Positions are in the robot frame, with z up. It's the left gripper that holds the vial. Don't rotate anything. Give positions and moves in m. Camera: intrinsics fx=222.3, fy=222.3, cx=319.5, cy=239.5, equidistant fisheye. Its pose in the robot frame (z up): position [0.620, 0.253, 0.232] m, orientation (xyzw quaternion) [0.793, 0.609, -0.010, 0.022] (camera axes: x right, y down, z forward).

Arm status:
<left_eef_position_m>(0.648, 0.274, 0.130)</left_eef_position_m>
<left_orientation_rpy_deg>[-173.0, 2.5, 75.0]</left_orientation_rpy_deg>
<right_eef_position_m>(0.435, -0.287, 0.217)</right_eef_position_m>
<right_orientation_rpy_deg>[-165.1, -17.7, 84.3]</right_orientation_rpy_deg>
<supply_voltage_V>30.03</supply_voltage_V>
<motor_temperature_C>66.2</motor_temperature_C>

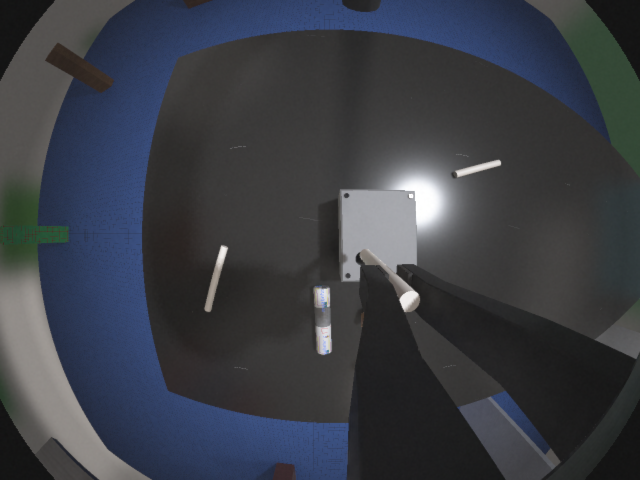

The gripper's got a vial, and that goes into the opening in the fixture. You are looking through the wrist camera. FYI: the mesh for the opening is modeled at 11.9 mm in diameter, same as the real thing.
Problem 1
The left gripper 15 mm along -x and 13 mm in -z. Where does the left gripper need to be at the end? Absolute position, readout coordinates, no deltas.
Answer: (0.633, 0.274, 0.117)
